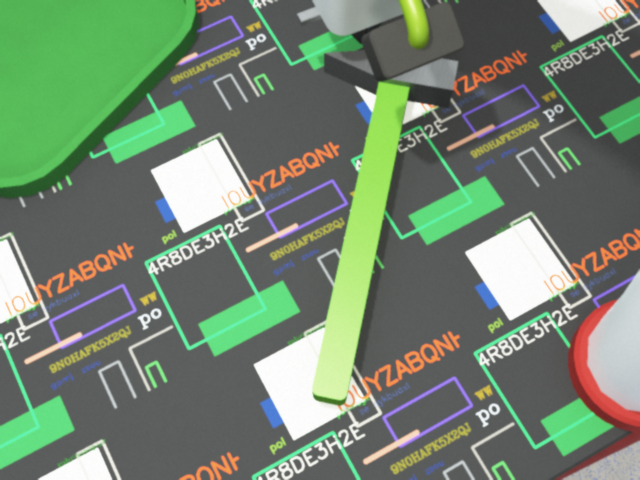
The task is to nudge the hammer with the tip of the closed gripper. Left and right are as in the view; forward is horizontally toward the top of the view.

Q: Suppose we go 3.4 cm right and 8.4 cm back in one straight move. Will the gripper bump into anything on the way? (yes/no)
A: yes
